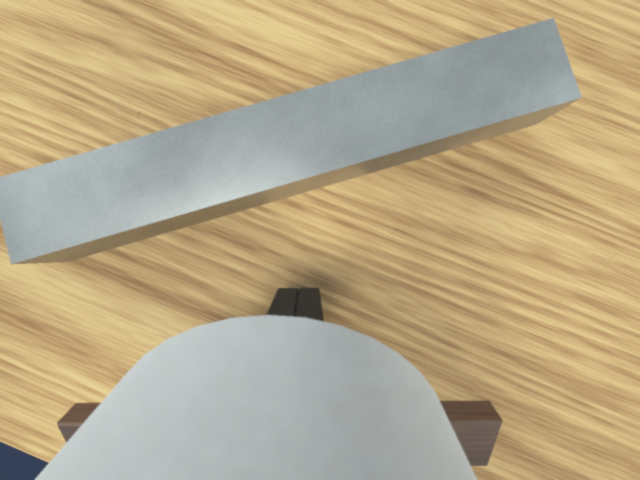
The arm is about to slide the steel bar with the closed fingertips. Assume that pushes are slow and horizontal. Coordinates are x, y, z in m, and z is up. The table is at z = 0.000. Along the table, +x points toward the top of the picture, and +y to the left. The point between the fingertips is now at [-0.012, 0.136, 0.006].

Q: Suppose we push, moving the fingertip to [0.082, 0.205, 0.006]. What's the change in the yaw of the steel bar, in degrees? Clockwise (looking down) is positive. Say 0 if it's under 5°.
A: 28

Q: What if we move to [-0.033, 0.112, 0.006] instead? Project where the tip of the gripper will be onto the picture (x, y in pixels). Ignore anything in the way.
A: [350, 353]

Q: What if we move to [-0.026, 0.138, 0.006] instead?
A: [294, 338]
